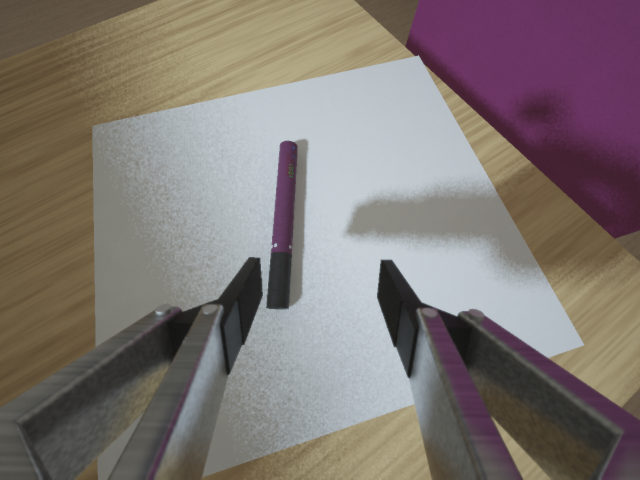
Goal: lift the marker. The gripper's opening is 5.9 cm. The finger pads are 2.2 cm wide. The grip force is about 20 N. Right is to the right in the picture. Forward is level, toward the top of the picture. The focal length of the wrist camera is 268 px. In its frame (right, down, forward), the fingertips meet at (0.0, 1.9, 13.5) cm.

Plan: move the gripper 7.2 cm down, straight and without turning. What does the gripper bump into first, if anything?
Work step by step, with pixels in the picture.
Path of the gripper's tip: (320, 277) to (319, 296)
Height above the table: 7.2 cm to 0.0 cm
After 5.0 cm, a finger hits the marker at (276, 304).
Answer: The marker
